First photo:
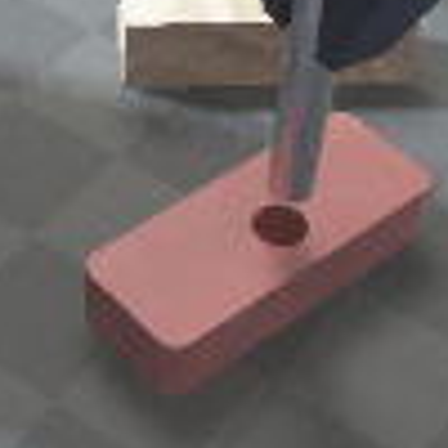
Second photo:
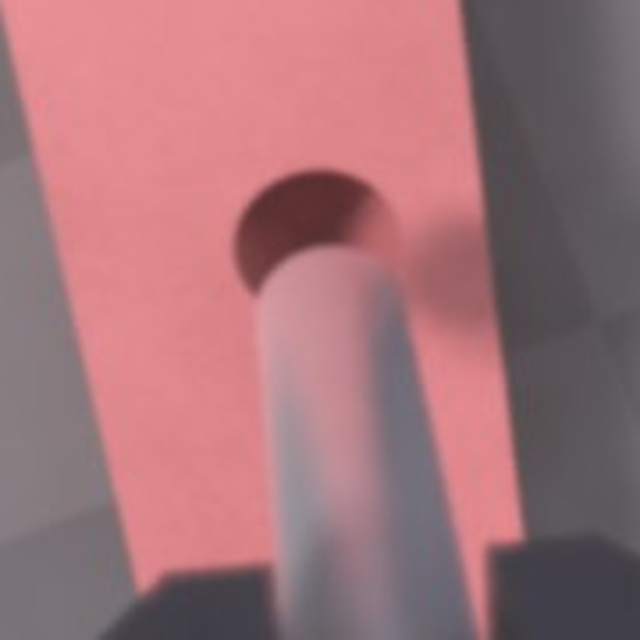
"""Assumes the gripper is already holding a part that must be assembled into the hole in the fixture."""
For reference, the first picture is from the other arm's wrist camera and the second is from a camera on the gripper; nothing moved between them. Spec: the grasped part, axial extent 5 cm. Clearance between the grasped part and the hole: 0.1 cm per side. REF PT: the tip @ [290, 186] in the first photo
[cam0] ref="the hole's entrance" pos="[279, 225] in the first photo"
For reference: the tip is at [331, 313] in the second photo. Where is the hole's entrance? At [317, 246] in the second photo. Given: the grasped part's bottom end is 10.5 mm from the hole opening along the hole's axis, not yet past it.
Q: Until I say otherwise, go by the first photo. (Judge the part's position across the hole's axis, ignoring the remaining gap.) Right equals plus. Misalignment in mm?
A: 0.7 mm
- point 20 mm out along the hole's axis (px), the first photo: [292, 151]
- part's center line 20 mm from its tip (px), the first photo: [303, 107]
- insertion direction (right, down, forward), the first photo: [0.00, 0.67, 0.74]
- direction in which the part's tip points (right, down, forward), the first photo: [0.00, 0.67, 0.74]
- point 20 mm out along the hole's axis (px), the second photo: [339, 406]
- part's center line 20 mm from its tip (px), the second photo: [359, 500]
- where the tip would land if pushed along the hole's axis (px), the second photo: [319, 235]
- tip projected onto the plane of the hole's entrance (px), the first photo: [283, 224]

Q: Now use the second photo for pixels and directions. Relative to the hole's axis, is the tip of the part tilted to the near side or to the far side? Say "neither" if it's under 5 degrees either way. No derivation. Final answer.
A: neither
